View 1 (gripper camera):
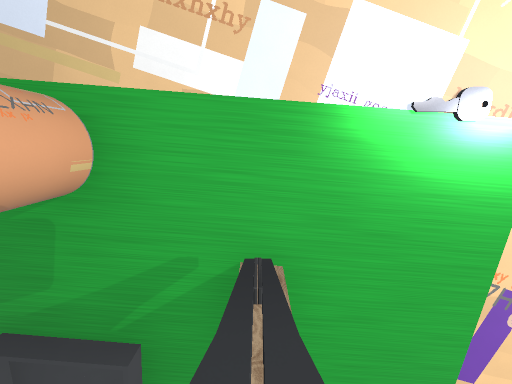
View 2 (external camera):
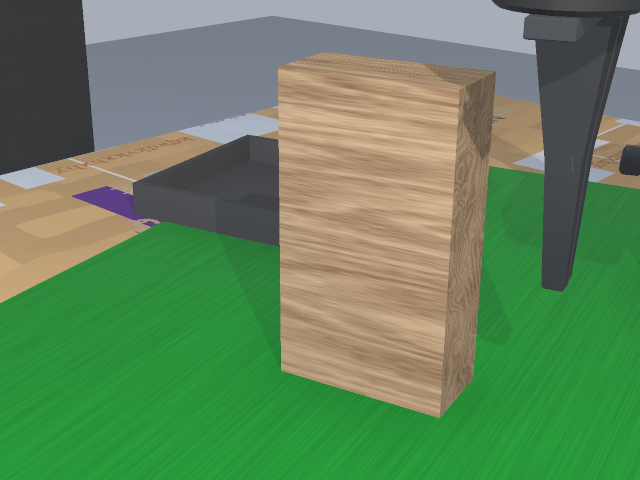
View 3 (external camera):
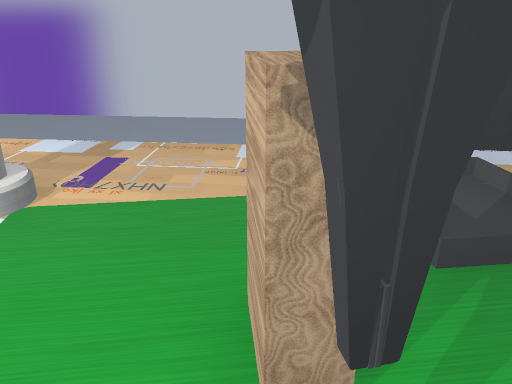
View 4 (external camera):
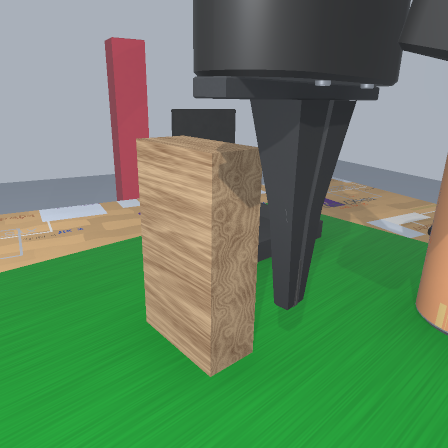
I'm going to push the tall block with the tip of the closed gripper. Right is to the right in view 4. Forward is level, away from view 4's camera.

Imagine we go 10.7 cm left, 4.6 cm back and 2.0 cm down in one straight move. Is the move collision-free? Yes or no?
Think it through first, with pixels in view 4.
Path of the gripper's tip: (288, 303) to (11, 413)
Height above the table: 5.1 cm to 3.1 cm
Nothing is in the way.
Answer: Yes
